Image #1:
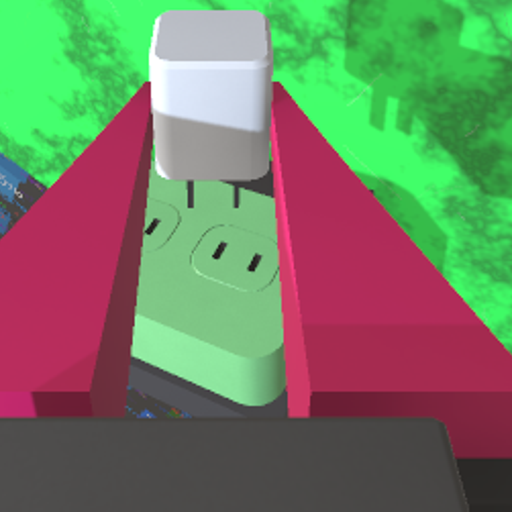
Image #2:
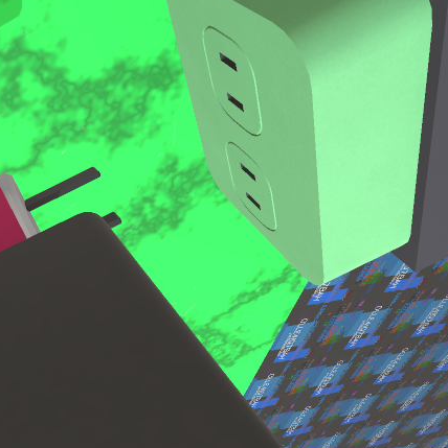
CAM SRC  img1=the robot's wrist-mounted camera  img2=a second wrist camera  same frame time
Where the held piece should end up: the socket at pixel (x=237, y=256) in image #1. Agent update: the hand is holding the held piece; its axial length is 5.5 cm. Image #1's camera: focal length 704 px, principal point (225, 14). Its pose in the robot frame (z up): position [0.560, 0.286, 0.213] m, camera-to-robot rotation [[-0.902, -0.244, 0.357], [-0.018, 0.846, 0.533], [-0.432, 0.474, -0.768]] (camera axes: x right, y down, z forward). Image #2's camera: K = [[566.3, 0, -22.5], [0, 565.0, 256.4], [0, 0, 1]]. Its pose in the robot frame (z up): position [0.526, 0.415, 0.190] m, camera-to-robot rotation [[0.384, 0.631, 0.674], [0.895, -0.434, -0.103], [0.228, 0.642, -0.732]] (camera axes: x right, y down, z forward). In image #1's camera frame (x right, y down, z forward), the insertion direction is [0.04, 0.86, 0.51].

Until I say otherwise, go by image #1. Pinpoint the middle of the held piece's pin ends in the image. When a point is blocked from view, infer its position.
(213, 201)
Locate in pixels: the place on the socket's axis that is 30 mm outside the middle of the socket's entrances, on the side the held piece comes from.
(233, 189)
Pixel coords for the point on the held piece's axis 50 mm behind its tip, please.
(211, 51)
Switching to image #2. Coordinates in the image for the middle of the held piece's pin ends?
(108, 194)
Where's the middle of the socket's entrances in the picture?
(231, 82)
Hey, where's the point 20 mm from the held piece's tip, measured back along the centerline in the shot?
(33, 230)
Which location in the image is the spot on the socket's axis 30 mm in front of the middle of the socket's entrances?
(124, 142)
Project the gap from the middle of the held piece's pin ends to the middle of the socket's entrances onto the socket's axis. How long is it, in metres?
0.041 m
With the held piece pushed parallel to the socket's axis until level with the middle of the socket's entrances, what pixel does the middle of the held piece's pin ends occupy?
(270, 105)
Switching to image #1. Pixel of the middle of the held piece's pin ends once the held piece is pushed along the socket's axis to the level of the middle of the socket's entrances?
(220, 297)
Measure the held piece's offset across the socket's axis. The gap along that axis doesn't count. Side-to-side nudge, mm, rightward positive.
6 mm
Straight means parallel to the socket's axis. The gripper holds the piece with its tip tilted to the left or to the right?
The tip is tilted to the left.
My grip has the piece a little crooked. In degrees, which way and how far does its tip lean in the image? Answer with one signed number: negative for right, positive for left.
2°
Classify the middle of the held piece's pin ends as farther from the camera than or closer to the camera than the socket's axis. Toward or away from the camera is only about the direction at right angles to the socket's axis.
closer
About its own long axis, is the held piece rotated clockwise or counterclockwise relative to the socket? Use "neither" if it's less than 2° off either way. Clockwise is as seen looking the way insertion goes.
counterclockwise
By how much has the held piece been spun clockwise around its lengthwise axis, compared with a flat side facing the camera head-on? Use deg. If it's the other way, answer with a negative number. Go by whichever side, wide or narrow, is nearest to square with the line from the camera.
+1
